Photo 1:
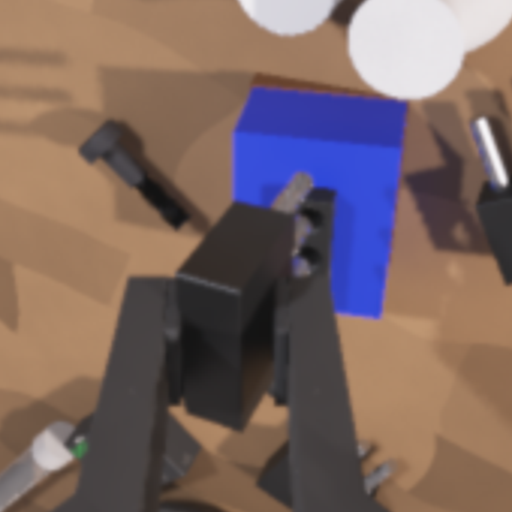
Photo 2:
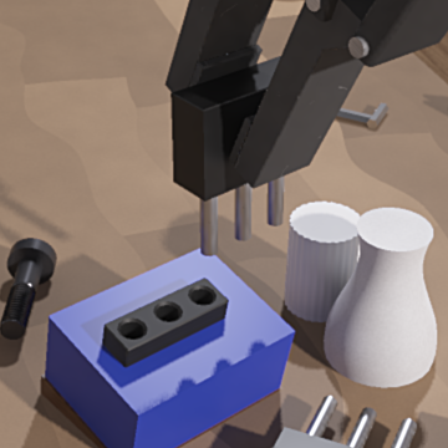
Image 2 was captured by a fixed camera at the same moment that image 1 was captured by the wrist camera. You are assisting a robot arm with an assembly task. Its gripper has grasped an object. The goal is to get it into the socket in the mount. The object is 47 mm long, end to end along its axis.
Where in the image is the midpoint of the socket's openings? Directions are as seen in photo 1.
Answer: (307, 257)

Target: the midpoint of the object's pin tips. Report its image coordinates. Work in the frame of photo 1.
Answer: (301, 224)

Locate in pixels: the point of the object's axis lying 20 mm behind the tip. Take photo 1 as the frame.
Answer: (267, 275)

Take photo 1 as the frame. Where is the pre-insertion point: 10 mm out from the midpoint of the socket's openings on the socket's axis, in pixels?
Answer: (301, 281)

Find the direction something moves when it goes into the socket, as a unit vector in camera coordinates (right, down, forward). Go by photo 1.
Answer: [0.20, -0.59, 0.78]

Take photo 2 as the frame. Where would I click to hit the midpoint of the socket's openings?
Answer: (168, 311)

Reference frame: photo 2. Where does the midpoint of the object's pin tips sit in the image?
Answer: (242, 236)

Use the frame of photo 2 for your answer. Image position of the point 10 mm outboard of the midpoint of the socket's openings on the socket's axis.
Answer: (172, 286)

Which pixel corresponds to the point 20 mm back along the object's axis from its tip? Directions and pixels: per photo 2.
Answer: (243, 174)

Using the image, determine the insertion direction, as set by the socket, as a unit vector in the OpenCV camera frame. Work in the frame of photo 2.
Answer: [-0.21, 0.74, 0.64]

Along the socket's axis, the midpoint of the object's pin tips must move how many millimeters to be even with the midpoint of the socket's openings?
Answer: 18 mm

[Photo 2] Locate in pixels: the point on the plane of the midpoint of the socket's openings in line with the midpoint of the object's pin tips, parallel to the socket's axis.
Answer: (233, 281)

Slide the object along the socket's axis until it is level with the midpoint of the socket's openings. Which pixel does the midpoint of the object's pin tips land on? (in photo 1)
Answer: (313, 183)

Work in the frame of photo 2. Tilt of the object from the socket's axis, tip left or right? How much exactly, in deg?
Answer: 9 degrees right

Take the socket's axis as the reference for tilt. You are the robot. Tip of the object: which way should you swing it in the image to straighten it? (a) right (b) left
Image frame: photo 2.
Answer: b

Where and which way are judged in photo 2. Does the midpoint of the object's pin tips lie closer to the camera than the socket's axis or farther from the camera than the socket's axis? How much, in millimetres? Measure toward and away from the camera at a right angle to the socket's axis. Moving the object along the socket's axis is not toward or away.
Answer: 16 mm farther

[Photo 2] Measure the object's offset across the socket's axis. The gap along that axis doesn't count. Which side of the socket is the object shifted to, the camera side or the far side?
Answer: The far side, 16 mm.

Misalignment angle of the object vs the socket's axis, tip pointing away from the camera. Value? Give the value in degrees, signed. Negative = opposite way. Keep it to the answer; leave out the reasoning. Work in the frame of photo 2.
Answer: -9

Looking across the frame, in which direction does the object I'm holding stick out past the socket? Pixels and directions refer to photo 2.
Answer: To the right.

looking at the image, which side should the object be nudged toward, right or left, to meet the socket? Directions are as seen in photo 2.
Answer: left

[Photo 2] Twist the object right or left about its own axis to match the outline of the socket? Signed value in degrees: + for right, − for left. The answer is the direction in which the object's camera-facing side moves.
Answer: 0

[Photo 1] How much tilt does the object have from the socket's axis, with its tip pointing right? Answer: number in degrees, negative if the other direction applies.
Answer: 12

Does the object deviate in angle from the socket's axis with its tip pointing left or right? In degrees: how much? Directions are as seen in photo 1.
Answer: 12 degrees right
